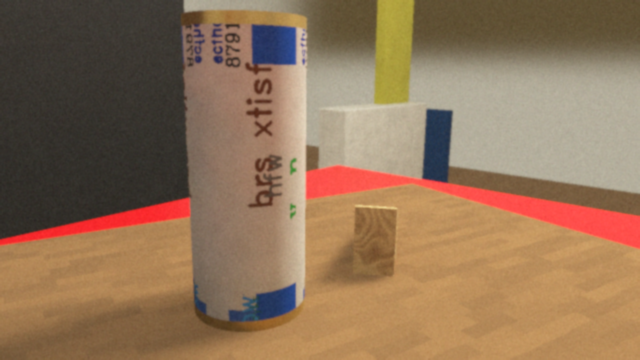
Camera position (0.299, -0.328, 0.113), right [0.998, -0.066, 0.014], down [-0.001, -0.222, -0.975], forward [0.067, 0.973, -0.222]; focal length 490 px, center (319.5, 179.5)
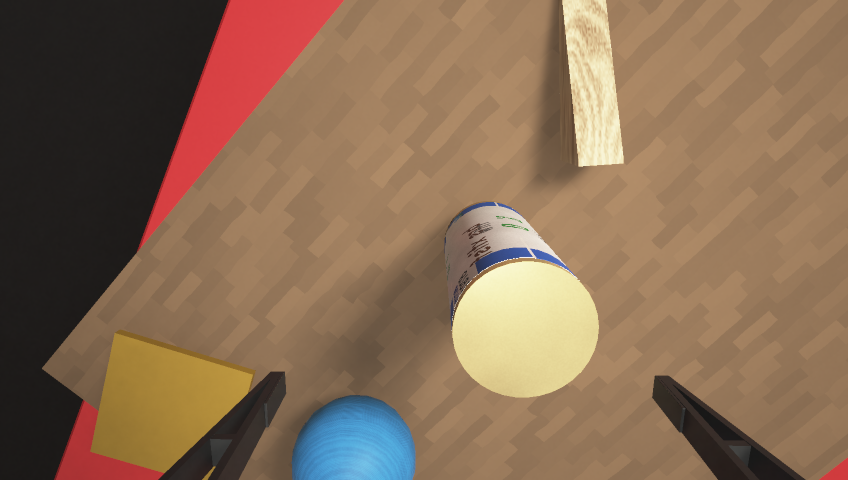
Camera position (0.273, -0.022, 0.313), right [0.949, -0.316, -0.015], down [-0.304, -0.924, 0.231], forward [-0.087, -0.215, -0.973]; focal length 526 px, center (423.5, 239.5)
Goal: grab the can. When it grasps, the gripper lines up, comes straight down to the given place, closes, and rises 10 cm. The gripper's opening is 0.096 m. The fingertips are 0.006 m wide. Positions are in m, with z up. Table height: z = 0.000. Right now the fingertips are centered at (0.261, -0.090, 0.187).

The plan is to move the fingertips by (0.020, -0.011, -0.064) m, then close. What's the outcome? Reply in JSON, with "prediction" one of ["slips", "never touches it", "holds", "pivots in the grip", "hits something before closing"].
{"prediction": "holds"}

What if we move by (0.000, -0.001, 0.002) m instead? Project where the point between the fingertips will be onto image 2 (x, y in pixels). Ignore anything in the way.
(470, 392)

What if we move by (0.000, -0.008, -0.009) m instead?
(475, 392)
